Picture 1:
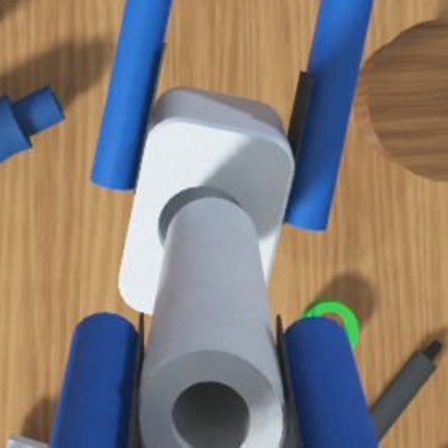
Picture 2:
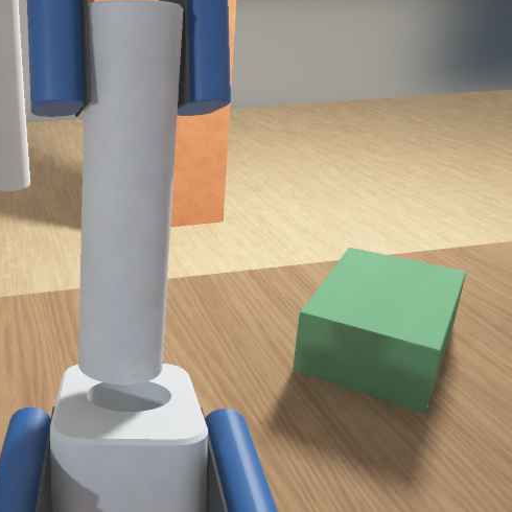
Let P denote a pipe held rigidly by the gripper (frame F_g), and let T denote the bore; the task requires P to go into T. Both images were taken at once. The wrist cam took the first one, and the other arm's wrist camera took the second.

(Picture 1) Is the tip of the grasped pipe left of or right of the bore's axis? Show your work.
Tip at (212, 242), bore at (202, 228)
Gap along the axis ≈ 8.2 mm
Pushed straight in, it lands at (211, 229)
Its miss has a component of 9.2 px right
Scale that way ≈ 4.01 px/mm
Offset = 9.2 / 4.01 = 2.3 mm
So: right
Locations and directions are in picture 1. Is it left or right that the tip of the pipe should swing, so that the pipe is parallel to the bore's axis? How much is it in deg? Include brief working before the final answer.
Tip at (212, 242)
50 mm back along its center line: (211, 319)
If it were straight, that would be at (214, 350)
The difference has a component of 3.1 px left
At about 5.33 px/mm, that's 3.1 / 5.33 = 0.6 mm
Its rear end leans asin(0.6 / 50) = 1° that way, so its tip points right
So: left, 1°
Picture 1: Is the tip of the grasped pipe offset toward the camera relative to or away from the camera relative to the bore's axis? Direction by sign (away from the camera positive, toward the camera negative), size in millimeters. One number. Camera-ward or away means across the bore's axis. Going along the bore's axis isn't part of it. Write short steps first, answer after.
Picture 1: tip at (212, 242), bore at (202, 228)
Picture 2: tip at (120, 364), bore at (128, 394)
Let g be the gap along the axis, d the offset away from picture 1's camera, and s the offset to the right in picture 1
s ≈ 2.3 mm
In picture 1 it looks 3.3 mm out along the axis: 0.38 g + 0.92 d - 0.01 s = 3.3
In picture 2 it looks 7.5 mm out along the axis: 0.93 g + 0.36 d - 0.09 s = 7.5
Solving: g = 8.2 mm, d = 0.2 mm
So: 0.2
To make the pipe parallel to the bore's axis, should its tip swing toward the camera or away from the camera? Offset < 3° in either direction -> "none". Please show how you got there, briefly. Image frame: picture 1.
If it were straight, the pipe would be seen about 23° from end-on
It's seen about 16° from end-on
Its rear end leans 23 - 16 = 7° toward the camera, so its tip points away from the camera
So: toward
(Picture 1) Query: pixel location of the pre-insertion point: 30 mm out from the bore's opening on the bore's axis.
(202, 282)
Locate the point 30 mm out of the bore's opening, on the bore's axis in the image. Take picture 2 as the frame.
(128, 283)
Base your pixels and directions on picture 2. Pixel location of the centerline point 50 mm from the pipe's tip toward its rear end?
(127, 176)
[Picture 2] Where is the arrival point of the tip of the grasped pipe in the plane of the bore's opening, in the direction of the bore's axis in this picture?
(120, 394)
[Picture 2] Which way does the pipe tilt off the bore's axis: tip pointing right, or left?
left
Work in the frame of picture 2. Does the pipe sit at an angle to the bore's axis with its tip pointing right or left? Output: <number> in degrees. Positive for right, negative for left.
-2
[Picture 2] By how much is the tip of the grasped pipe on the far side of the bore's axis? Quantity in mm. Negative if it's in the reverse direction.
-0.4
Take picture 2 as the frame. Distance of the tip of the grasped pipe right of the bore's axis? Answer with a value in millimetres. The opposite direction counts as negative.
-2.3
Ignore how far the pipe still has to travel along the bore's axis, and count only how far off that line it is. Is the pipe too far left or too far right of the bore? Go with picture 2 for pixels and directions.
left
